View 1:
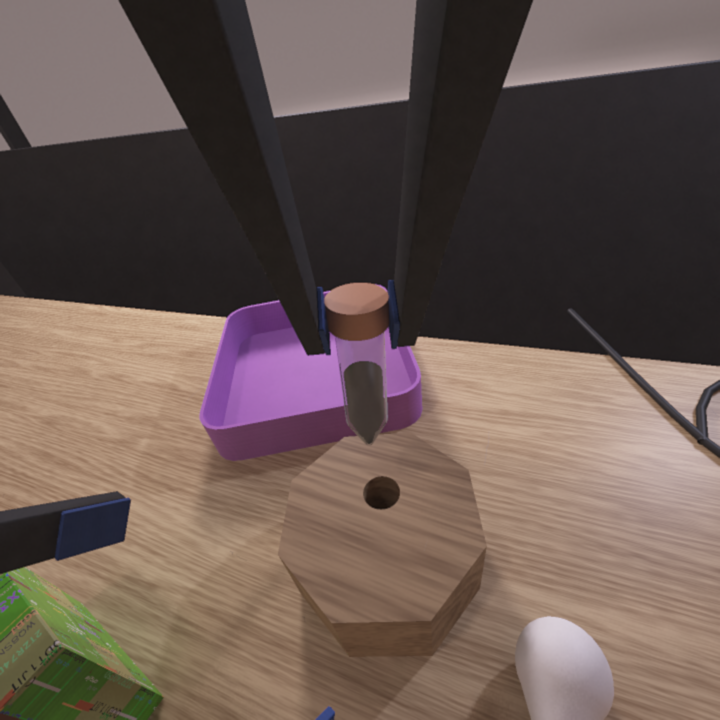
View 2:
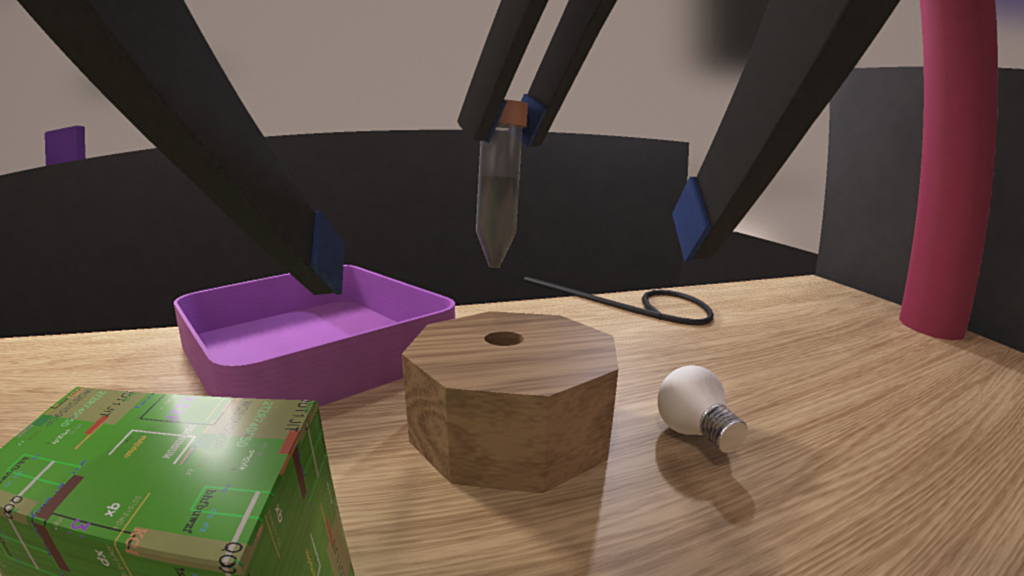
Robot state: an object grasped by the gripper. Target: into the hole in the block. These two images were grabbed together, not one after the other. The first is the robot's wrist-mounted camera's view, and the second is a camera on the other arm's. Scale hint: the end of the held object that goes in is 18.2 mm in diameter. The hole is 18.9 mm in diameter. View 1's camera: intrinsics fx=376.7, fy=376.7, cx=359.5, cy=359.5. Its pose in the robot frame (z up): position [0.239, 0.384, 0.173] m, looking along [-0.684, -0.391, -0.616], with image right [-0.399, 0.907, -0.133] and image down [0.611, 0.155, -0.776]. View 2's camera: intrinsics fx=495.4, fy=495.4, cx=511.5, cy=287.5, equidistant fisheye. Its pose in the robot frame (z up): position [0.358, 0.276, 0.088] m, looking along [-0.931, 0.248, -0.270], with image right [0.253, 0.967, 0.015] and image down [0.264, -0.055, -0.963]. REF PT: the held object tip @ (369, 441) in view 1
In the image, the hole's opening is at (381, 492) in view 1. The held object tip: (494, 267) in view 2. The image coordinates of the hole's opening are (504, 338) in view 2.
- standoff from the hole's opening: 33.9 mm
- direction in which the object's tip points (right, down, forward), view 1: [0.07, 0.79, 0.61]
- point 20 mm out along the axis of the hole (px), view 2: (504, 298)
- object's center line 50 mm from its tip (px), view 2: (500, 157)

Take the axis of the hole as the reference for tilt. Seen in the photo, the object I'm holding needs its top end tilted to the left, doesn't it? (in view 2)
Yes

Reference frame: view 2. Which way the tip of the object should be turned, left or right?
It should be turned to the right.

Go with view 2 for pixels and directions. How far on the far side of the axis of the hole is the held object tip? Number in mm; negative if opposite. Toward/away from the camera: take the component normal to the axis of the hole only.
2.8

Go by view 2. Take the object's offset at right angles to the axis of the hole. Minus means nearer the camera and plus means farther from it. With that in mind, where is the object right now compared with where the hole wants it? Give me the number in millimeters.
+2.8 mm

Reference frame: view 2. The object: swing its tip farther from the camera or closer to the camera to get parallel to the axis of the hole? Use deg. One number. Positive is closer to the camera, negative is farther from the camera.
-2

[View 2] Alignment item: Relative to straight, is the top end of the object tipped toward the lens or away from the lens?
The top end is tipped 2° away from the lens.
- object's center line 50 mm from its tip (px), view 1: (361, 355)
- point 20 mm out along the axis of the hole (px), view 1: (377, 468)
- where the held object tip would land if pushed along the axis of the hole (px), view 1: (376, 483)
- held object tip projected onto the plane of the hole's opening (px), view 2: (493, 336)

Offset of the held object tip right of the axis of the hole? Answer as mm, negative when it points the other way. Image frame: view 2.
-4.9

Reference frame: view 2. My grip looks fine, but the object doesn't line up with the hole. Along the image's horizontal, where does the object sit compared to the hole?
To the left of it.

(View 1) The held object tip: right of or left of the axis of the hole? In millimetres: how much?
left, 1.6 mm
